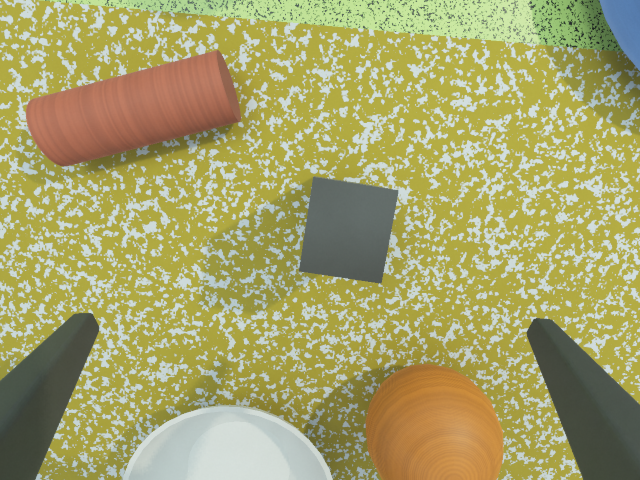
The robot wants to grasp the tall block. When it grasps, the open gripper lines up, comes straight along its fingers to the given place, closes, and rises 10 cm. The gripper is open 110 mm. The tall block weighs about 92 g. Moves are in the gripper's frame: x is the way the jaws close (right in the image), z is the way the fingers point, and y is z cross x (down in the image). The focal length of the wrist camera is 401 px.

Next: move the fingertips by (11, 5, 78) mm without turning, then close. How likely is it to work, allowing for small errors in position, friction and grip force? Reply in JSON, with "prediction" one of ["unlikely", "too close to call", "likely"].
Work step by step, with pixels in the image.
Open fingertips: (209, 178) and (476, 182)
Their height above the table: 70 mm
Way in: clear.
The fingers overlap it by 12 mm from their tips.
Width at the pads: 34 mm
Once gripped, the pads press on it about 5° from head-on.
Weight: about 92 g
Center of mass: (341, 220)
The pads can hold that.
Answer: {"prediction": "likely"}

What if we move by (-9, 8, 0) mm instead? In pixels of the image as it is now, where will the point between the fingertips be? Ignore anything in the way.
(281, 341)

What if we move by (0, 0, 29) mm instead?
(315, 249)

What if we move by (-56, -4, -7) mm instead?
(71, 332)

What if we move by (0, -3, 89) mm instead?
(316, 150)

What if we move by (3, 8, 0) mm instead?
(324, 341)

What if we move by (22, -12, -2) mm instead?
(412, 297)

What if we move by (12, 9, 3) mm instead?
(356, 338)

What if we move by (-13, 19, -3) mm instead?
(268, 373)
